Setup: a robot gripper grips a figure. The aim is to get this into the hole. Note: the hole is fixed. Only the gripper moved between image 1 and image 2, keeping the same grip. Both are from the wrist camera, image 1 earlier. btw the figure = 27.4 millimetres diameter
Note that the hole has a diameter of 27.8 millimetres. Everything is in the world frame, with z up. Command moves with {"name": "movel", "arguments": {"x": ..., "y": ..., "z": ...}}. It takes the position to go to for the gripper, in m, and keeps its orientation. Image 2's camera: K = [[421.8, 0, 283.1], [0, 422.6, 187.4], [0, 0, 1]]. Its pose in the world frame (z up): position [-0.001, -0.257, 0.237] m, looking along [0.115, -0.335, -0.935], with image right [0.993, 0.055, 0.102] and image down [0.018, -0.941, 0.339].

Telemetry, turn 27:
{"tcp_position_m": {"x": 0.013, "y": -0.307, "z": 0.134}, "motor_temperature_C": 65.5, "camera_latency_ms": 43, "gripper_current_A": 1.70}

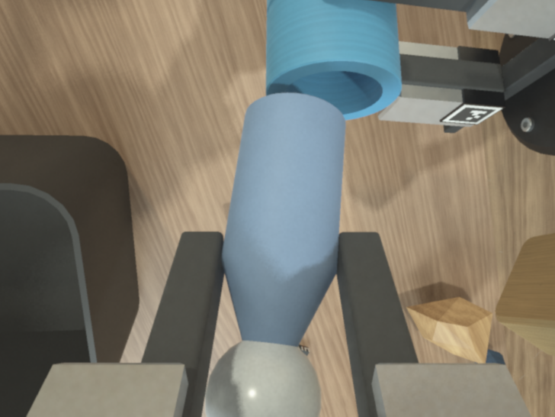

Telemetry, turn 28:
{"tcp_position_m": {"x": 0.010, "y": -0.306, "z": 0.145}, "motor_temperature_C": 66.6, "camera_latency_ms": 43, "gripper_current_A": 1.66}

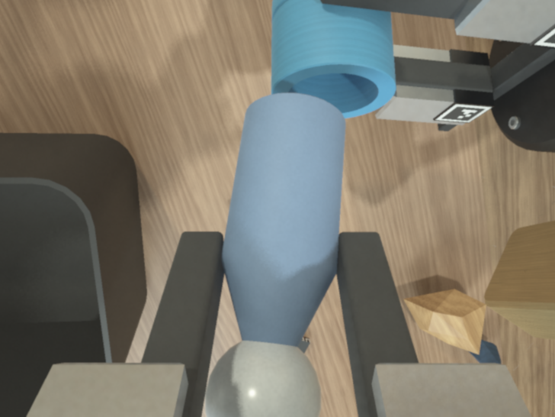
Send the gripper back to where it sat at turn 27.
{"name": "movel", "arguments": {"x": 0.013, "y": -0.307, "z": 0.134}}
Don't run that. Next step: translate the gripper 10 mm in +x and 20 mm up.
{"name": "movel", "arguments": {"x": 0.020, "y": -0.306, "z": 0.165}}
